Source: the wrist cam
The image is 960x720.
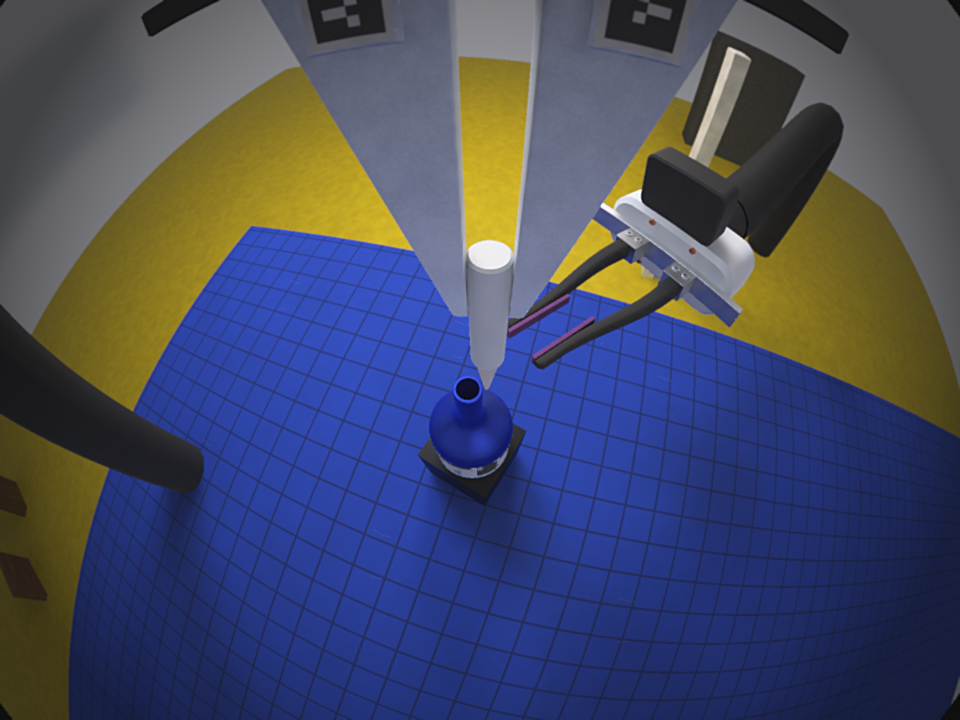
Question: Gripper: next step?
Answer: Swing the grasped component's rear end 2 deg to the near side, pivoting on its tip. Shift the grasped component 0.96 cm left. Then guide it straight in.
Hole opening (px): [467, 388]
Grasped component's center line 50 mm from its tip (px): [488, 330]
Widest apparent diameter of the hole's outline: 24 px
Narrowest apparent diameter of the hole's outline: 22 px
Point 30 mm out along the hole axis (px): [465, 361]
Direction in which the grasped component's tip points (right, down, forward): [0.01, 0.51, 0.86]
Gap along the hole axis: 0.15 cm
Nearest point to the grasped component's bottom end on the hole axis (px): [467, 387]
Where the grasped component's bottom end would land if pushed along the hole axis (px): [486, 388]
